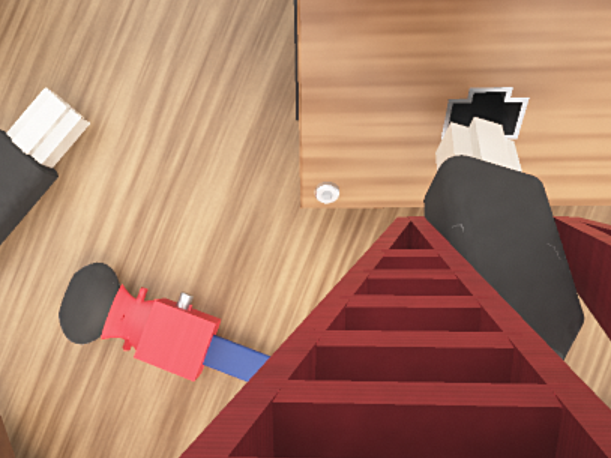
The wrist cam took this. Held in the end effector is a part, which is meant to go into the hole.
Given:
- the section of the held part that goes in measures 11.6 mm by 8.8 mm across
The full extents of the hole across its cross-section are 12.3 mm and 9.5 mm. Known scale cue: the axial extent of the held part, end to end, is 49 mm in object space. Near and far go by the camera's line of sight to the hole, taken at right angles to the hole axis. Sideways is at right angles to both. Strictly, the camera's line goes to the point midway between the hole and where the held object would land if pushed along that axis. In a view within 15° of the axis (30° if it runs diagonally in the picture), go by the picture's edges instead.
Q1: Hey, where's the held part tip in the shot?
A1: (473, 146)
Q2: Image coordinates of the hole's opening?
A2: (483, 119)
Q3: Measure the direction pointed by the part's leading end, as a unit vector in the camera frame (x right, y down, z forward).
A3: [0.16, -0.61, 0.78]
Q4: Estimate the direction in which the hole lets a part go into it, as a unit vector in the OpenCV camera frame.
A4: [0.04, -0.71, 0.70]
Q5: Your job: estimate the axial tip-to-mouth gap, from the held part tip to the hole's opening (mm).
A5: 5.8 mm
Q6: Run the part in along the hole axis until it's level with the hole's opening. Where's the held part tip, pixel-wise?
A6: (467, 127)
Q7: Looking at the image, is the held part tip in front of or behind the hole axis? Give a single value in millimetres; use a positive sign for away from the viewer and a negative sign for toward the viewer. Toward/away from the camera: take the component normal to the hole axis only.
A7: 0.5
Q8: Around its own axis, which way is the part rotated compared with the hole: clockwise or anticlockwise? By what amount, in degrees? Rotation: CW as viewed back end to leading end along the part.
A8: Clockwise, 16 degrees
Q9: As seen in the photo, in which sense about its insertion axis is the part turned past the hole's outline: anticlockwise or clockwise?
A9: clockwise
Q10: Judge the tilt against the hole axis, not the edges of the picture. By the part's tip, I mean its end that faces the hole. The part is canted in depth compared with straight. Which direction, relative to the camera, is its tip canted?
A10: Away from the camera
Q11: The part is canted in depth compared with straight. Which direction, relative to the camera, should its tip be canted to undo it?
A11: Toward the camera
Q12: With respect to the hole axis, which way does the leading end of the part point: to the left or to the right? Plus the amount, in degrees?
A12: Right, 3 degrees
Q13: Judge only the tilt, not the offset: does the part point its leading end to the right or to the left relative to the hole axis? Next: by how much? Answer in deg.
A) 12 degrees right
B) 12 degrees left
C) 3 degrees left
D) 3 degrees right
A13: D
